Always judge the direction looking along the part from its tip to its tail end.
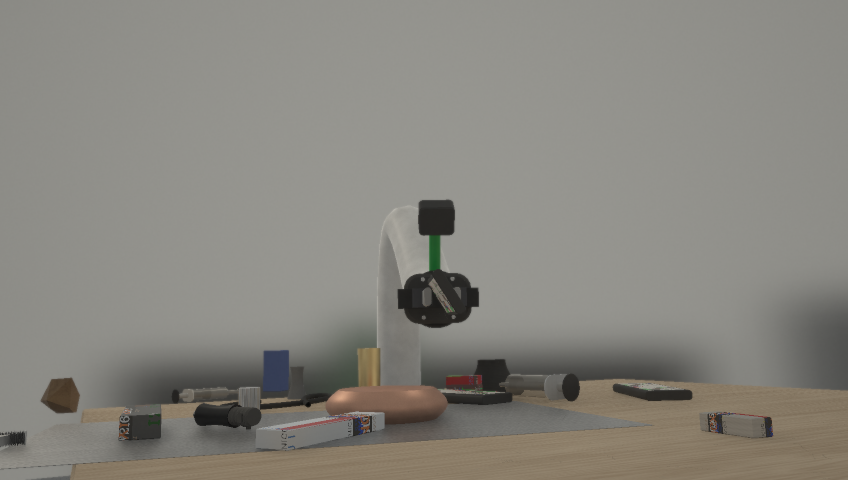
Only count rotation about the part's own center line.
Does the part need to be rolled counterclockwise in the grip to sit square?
no

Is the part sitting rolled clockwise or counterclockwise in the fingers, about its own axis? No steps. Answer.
counterclockwise
